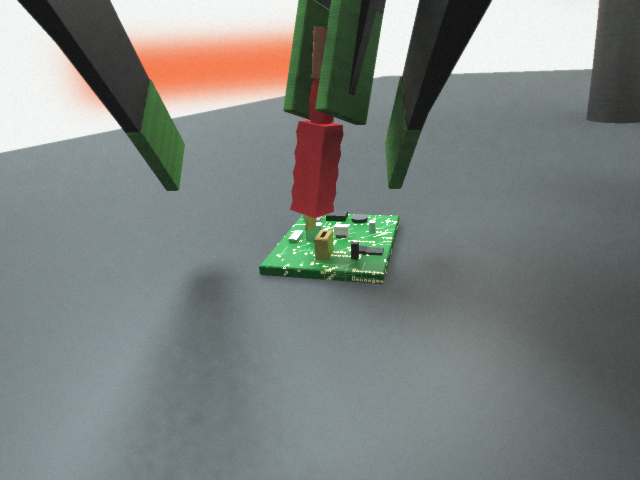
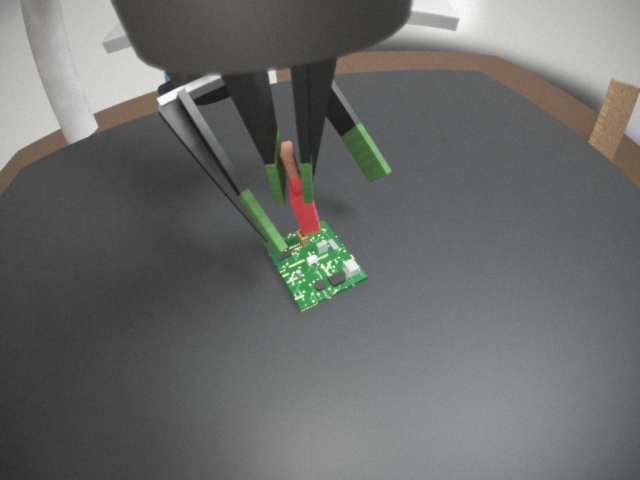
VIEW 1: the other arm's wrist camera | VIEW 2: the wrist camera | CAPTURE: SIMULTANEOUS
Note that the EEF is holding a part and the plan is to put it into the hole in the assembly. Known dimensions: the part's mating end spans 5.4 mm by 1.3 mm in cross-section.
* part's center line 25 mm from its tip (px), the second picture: (305, 209)
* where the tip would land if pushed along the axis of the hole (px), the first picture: (310, 230)
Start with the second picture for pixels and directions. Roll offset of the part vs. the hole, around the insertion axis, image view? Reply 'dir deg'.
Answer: cw 21.2
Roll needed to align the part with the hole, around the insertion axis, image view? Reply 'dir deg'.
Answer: ccw 21.2
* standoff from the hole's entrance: 0.5 mm
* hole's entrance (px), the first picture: (323, 234)
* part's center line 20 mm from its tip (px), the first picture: (315, 181)
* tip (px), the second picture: (312, 232)
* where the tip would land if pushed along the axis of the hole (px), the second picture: (312, 233)
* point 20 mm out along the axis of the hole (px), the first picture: (320, 185)
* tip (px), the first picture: (310, 229)
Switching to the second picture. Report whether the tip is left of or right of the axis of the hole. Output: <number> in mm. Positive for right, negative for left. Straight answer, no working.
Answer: 7.3
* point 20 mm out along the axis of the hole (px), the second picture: (298, 212)
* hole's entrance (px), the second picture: (302, 233)
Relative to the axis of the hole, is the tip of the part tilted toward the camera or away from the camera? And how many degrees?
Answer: away, 6.1°
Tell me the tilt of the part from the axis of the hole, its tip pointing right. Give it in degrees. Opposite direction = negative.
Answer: 7.0
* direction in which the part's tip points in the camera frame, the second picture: [0.17, 0.57, 0.80]
